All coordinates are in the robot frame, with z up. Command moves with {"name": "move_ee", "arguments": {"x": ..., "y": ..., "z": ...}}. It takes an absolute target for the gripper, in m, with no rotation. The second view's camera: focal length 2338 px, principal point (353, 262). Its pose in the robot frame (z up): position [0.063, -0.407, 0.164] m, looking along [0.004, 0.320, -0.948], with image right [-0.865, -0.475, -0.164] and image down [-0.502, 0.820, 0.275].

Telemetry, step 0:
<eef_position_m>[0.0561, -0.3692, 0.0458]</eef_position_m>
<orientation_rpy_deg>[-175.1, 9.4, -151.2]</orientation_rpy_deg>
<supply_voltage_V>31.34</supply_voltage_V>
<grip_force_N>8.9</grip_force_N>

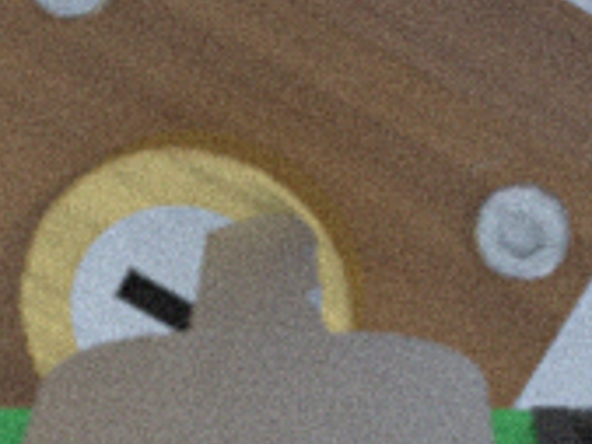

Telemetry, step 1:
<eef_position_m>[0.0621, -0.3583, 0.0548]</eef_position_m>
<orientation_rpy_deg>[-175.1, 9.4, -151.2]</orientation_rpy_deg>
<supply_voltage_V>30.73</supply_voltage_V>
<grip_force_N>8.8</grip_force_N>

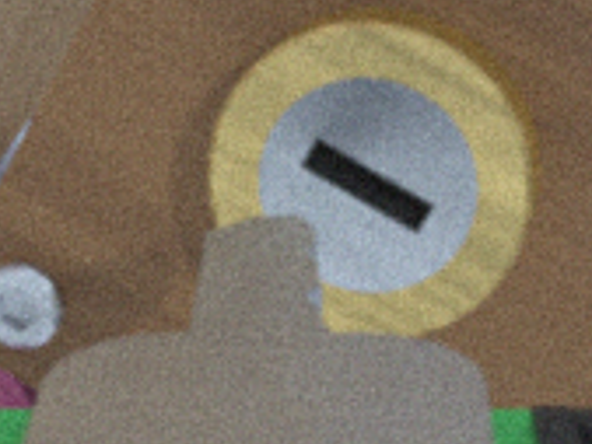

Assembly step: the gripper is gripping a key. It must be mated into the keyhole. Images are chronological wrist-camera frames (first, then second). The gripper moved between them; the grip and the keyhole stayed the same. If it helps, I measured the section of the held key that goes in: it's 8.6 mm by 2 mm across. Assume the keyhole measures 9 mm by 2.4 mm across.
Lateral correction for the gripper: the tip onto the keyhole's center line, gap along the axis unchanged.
{"name": "move_ee", "arguments": {"x": 0.0589, "y": -0.3604, "z": 0.0548}}
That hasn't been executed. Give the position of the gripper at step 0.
[0.0561, -0.3692, 0.0458]
